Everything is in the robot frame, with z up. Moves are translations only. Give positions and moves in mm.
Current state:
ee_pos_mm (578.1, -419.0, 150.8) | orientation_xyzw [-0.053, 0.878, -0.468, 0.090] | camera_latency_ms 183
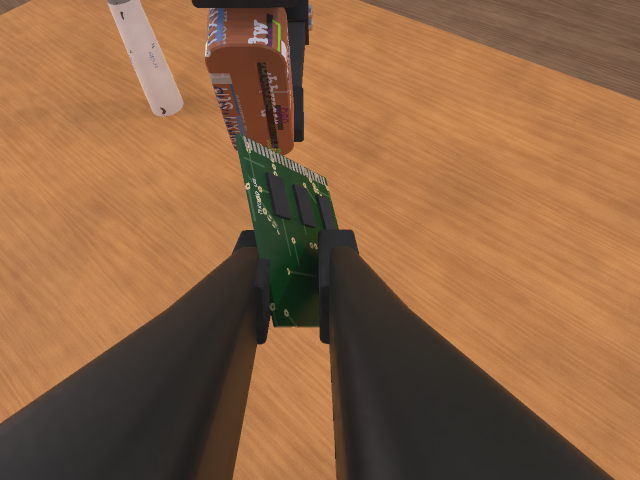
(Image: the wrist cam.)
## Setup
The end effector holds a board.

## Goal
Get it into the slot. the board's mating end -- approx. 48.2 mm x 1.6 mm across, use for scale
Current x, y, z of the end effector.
(578.1, -419.0, 150.8)

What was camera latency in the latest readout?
183 ms
